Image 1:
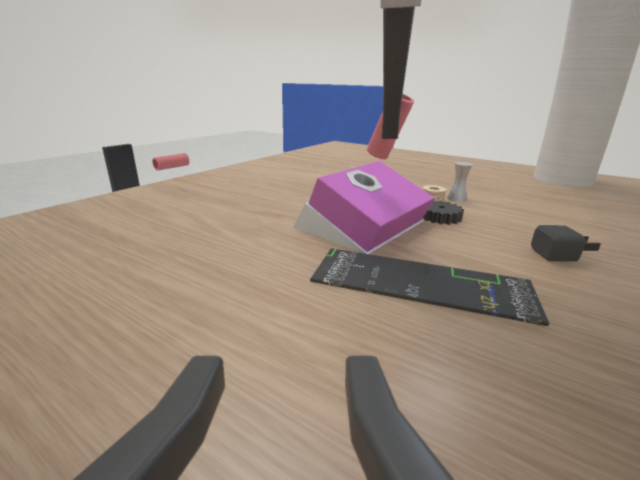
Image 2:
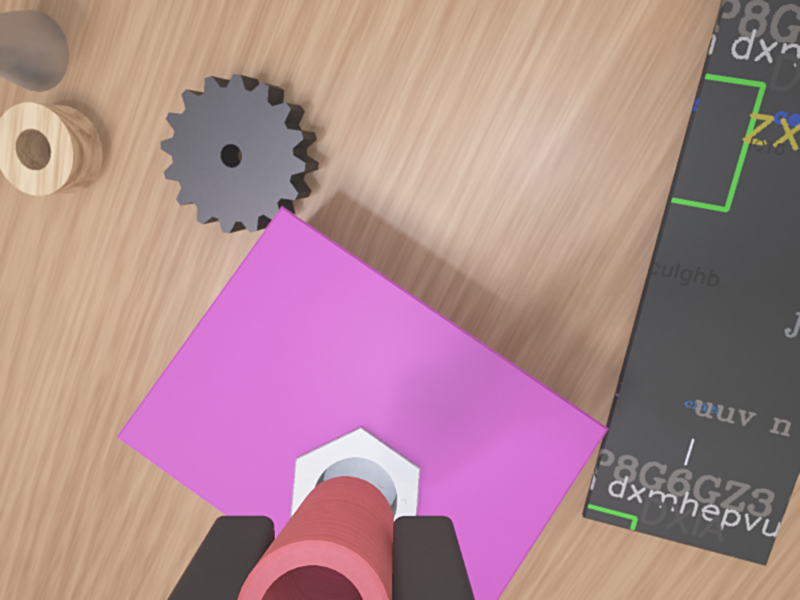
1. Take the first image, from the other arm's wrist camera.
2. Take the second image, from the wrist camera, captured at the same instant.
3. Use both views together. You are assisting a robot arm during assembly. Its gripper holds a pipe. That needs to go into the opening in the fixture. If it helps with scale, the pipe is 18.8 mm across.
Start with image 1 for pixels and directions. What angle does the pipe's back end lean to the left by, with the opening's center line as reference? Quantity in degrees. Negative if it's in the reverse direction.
0
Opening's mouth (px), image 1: (364, 179)
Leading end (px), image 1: (377, 153)
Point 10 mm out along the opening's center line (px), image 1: (369, 170)
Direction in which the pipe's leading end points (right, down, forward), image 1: [-0.31, 0.74, 0.60]
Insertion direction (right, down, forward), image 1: [-0.30, 0.74, 0.60]
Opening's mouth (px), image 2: (354, 500)
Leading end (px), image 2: (345, 526)
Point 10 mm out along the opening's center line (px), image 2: (351, 510)
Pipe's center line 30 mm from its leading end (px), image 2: (328, 576)
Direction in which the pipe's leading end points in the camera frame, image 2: [0.00, 0.10, 0.99]
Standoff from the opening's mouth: 26.1 mm
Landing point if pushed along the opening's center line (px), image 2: (354, 498)
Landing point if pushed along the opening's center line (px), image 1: (365, 180)
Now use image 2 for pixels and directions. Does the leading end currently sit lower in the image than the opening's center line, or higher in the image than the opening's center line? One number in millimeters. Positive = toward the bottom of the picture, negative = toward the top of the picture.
-0.5
